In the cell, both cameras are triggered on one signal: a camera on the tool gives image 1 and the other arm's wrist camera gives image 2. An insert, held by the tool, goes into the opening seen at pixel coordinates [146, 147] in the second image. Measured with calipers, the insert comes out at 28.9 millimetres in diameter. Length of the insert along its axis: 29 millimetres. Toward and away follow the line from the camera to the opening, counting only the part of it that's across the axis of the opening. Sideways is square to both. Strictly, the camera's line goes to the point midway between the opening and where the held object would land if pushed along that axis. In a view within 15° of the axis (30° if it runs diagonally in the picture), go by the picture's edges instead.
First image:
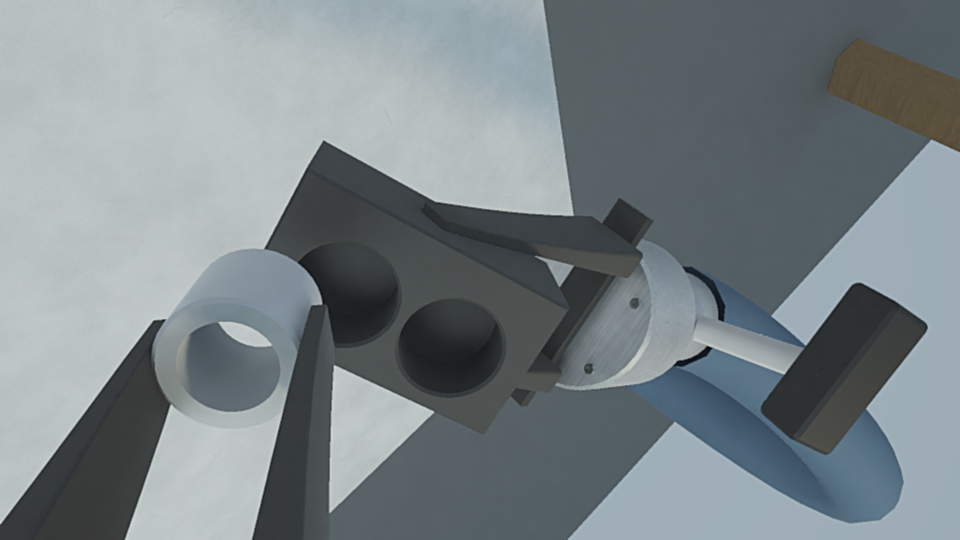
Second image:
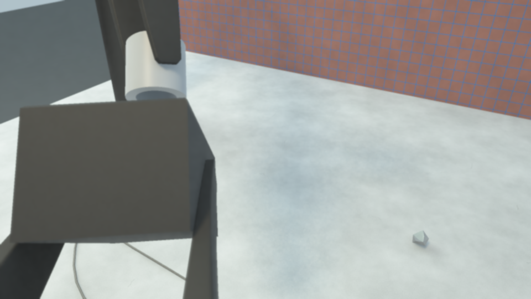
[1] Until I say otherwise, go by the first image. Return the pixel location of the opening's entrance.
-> (343, 295)

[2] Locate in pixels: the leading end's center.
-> (258, 308)

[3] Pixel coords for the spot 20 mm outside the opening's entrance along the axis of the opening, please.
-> (336, 326)

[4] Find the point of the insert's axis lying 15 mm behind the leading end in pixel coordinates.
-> (244, 337)

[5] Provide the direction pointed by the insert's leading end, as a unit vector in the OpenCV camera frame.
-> [-0.08, -0.35, 0.93]

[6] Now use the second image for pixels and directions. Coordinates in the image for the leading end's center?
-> (156, 98)

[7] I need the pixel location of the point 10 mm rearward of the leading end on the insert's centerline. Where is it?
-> (156, 78)

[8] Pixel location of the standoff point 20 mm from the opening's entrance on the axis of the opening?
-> (146, 103)

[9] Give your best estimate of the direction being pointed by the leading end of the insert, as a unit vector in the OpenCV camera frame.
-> [0.07, 0.97, -0.23]

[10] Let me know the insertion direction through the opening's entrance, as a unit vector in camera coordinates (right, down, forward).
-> [0.06, 0.97, -0.23]

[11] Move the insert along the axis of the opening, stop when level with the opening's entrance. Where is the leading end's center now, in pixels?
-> (156, 157)

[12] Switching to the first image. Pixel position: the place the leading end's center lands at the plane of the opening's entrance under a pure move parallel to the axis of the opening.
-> (280, 264)

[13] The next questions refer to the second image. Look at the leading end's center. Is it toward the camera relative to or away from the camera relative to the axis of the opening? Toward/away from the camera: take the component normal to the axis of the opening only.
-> Away

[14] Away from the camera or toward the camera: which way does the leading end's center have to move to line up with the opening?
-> Toward

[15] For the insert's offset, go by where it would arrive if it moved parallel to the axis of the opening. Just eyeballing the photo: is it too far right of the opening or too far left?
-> It's too far right.

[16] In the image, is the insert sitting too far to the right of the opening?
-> Yes

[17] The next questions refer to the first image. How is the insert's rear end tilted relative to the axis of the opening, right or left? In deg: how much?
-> Left, 0.2°

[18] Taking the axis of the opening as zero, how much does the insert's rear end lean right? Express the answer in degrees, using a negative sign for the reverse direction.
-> -0.2

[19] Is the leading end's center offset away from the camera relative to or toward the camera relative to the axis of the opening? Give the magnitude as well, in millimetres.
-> Toward, 3 mm
